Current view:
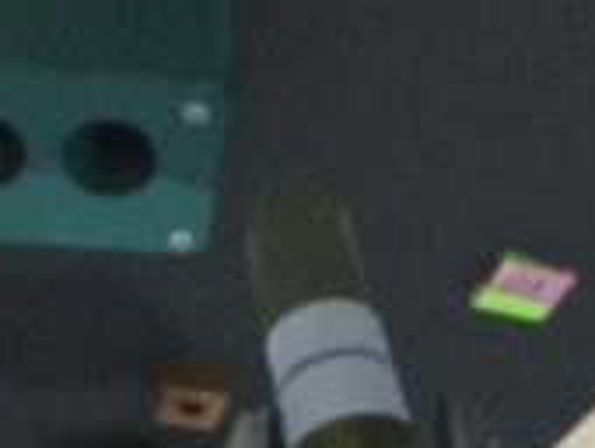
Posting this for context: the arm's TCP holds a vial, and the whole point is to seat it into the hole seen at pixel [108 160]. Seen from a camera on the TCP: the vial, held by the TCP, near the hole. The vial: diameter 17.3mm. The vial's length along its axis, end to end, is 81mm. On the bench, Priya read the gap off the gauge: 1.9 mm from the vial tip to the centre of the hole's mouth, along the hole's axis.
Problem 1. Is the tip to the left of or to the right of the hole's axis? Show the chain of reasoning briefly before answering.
Tip at (283, 175), hole at (108, 160)
Gap along the axis ≈ 1.9 mm
Pushed straight in, it lands at (282, 169)
Its miss has a component of 174.8 px to the right
Scale that way ≈ 5.41 px/mm
Offset = 174.8 / 5.41 = 32.3 mm
=> Right
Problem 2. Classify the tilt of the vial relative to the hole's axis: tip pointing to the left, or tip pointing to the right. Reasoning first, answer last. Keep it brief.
Tip at (283, 175)
50 mm back along its center line: (337, 390)
If it were straight, that would be at (301, 393)
The difference has a component of 35.7 px to the right
At about 6.84 px/mm, that's 35.7 / 6.84 = 5.2 mm
Its rear end leans asin(5.2 / 50) = 6° that way, so its tip points to the left
=> Left
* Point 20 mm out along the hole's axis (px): (96, 233)
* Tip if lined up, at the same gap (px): (107, 166)
